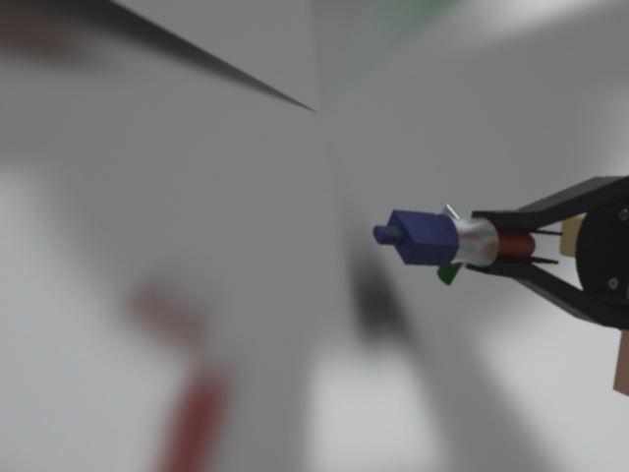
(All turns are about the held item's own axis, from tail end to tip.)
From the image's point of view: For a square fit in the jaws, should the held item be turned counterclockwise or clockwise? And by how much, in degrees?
Counterclockwise, 31.3°
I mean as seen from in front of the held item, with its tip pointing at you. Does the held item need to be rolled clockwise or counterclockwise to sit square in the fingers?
Counterclockwise
